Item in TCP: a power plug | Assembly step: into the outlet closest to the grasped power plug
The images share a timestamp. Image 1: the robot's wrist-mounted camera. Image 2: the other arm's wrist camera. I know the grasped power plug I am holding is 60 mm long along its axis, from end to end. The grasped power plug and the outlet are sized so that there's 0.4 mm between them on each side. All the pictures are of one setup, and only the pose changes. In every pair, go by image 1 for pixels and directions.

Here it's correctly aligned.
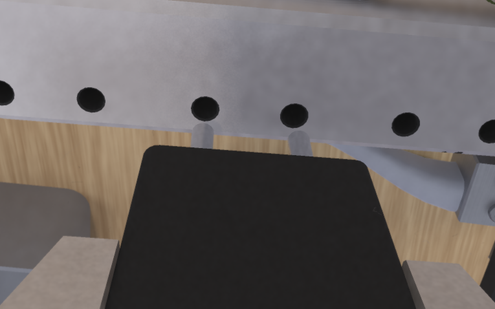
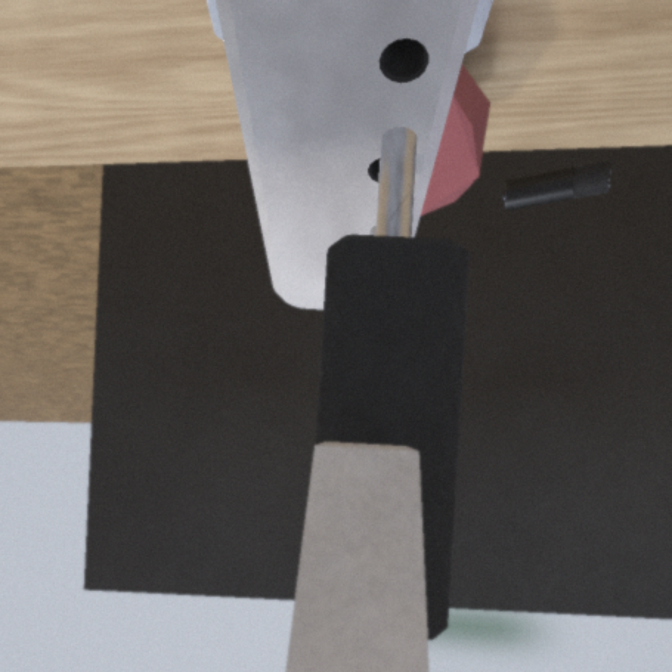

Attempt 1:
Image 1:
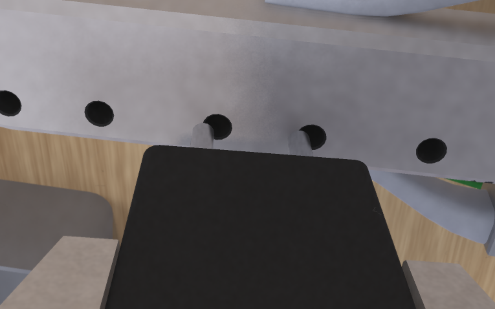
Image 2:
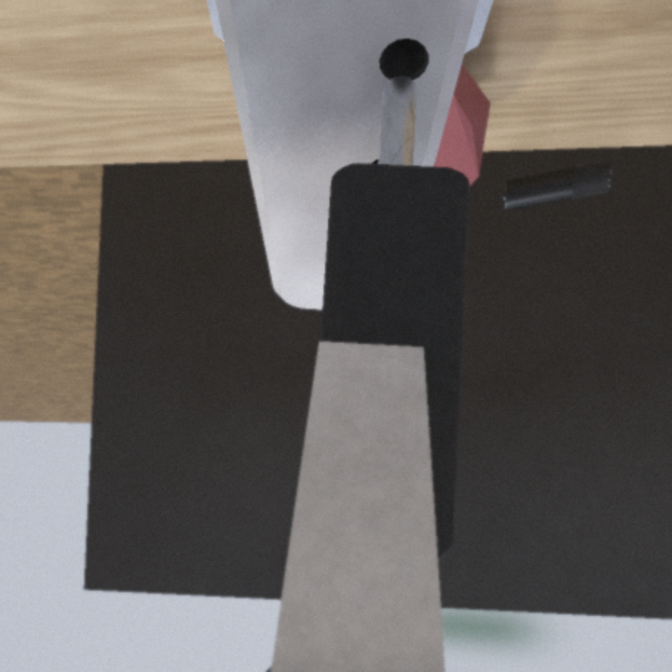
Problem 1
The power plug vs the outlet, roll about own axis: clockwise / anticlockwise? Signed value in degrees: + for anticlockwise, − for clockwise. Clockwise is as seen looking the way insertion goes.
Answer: 0
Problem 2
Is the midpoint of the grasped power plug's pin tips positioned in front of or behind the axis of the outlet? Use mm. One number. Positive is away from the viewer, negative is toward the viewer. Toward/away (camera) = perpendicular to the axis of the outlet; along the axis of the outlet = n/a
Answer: 0
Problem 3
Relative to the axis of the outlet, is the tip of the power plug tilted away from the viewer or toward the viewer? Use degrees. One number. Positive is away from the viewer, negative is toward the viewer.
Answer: 0
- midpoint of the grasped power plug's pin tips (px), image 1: [250, 134]
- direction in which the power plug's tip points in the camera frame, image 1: [0.01, -0.49, 0.87]
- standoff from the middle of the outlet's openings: 2 mm

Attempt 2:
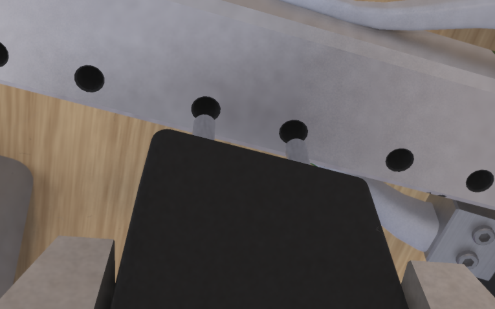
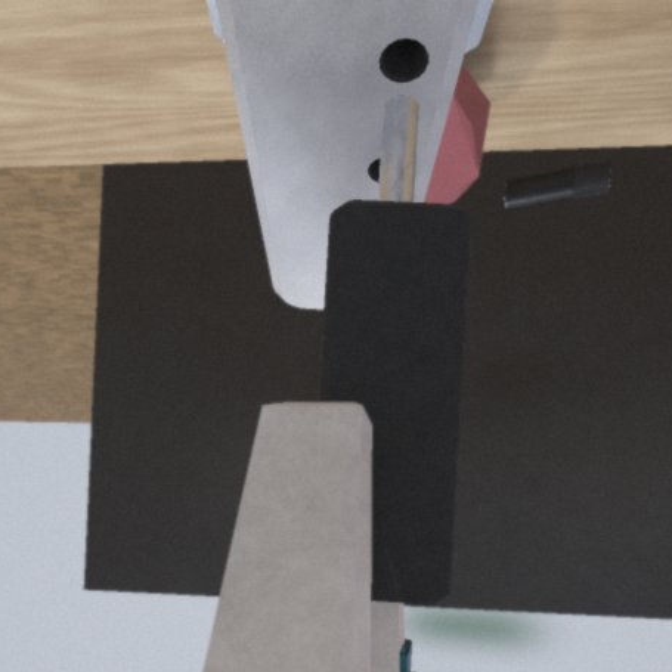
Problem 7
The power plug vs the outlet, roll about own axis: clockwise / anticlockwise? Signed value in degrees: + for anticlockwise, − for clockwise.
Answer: 0
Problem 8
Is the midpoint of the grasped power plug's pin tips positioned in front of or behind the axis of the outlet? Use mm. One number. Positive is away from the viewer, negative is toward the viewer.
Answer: 0
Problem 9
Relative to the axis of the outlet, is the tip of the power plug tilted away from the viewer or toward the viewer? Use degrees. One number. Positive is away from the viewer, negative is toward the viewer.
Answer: 0
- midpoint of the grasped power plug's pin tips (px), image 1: [250, 134]
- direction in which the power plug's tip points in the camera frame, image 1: [0.01, -0.49, 0.87]
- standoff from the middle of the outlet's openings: 6 mm

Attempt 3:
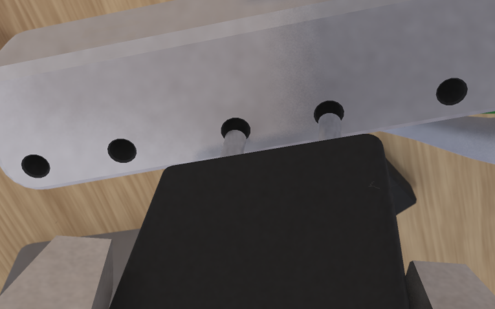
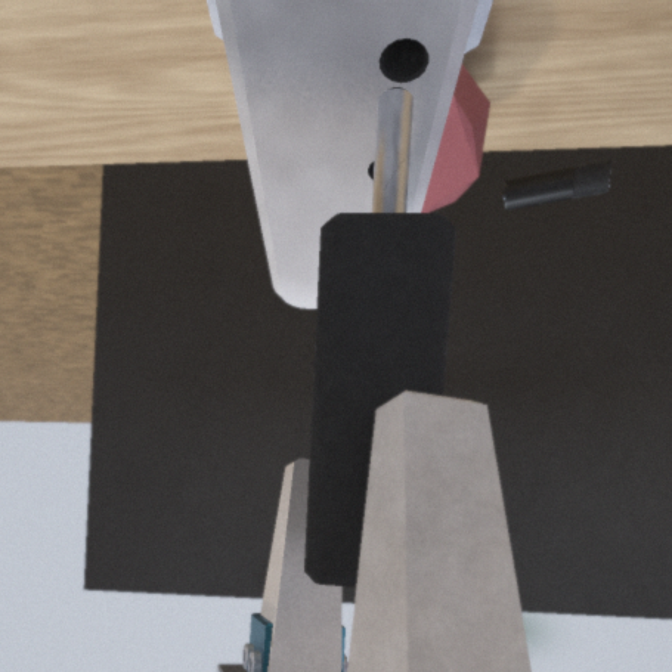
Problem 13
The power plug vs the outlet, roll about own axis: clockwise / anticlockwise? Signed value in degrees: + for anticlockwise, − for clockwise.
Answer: +4
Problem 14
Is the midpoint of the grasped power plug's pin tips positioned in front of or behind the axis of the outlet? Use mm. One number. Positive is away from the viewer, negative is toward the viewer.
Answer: 0
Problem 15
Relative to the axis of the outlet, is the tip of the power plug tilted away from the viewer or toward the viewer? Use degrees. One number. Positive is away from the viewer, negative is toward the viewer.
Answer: -1
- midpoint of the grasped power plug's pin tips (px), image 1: [281, 129]
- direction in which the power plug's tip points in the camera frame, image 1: [0.14, -0.51, 0.85]
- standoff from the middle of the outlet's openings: 3 mm

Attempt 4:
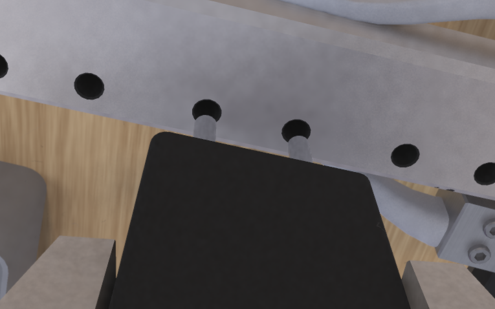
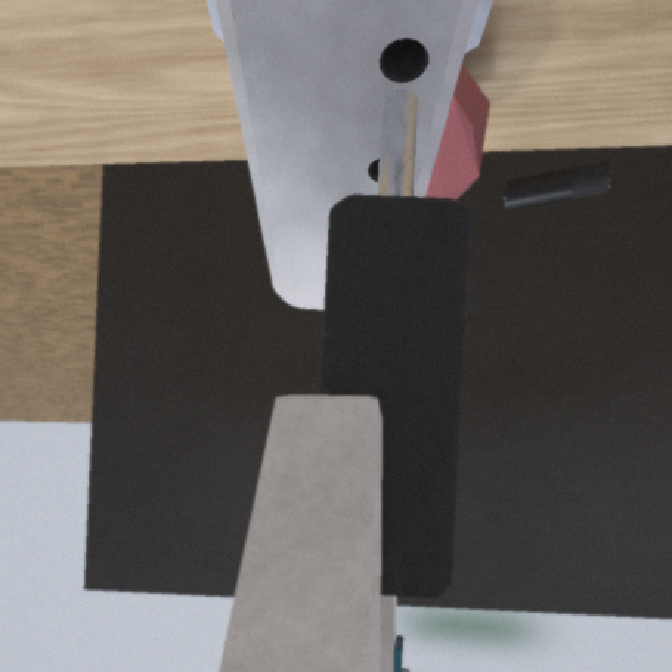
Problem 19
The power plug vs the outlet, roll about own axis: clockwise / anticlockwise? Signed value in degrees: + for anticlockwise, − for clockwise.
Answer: 0
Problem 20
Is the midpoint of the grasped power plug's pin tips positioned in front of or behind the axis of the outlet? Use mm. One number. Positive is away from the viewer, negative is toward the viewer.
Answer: 0
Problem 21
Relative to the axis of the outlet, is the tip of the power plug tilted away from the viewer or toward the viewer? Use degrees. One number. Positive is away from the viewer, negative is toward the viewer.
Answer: 0
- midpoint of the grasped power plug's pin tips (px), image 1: [252, 133]
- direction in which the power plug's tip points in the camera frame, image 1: [0.02, -0.49, 0.87]
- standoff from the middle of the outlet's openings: 5 mm
